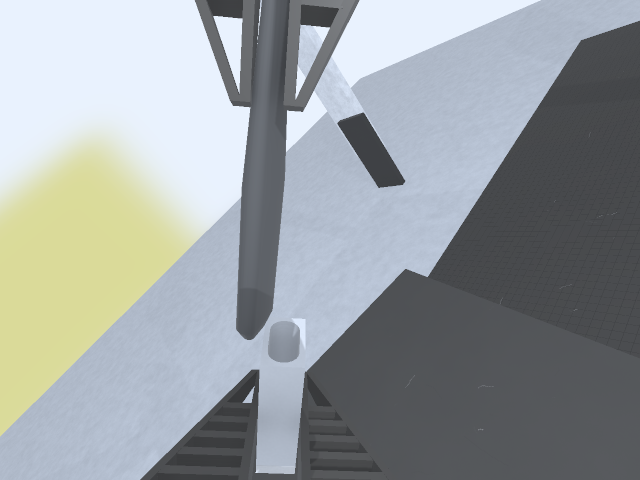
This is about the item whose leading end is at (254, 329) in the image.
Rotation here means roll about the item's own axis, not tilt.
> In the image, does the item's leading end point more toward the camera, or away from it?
Away

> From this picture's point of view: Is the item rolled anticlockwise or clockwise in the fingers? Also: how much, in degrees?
23.7° clockwise

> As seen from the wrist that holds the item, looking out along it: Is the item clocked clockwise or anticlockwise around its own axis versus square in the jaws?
Clockwise
